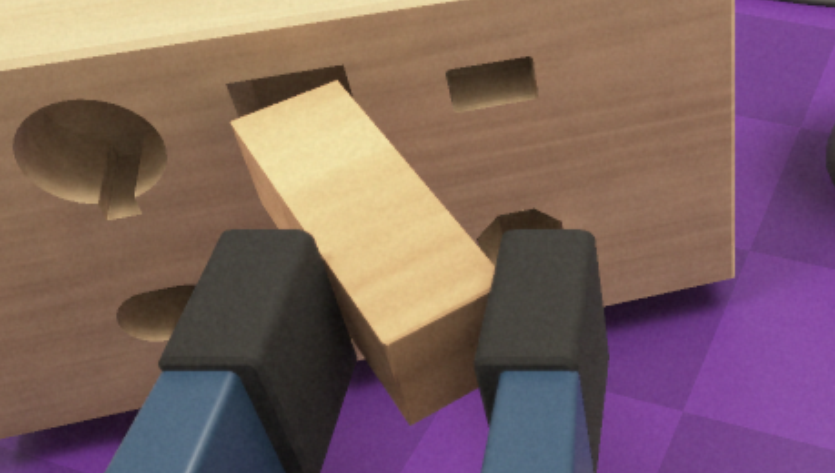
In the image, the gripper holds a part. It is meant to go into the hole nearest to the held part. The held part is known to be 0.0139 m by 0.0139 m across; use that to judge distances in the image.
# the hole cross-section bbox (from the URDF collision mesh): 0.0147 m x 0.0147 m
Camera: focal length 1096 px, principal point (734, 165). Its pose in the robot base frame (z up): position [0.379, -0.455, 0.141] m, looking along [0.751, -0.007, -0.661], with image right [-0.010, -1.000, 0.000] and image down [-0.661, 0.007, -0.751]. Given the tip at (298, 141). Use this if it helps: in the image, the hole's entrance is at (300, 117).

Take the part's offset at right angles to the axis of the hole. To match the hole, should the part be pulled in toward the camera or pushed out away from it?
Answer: Pushed out

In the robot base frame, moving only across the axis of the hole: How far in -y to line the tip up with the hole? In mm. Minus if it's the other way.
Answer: -0.1

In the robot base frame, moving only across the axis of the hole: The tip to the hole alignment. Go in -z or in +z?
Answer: -z

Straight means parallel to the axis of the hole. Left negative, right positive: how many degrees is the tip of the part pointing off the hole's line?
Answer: -21°

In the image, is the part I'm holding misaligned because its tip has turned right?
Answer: No

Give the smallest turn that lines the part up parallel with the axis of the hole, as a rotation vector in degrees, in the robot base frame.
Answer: [0, 0, -21]

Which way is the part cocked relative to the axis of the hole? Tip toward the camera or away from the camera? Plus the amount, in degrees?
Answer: Away, 6°

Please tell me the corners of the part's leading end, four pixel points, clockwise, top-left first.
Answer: (228, 120), (336, 79), (360, 160), (261, 202)

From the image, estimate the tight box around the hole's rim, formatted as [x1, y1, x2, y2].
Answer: [225, 64, 368, 168]

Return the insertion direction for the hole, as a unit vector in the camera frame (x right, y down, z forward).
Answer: [-0.29, -0.63, 0.72]

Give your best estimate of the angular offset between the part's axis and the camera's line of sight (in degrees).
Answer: 38°

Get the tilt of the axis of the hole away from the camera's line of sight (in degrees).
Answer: 37°

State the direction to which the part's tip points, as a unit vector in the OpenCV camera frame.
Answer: [-0.62, -0.52, 0.59]

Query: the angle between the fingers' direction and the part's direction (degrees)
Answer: 38°

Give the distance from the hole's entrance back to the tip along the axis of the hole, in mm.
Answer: 6.6 mm

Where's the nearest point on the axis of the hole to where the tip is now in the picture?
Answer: (300, 148)

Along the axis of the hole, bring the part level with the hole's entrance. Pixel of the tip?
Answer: (298, 111)
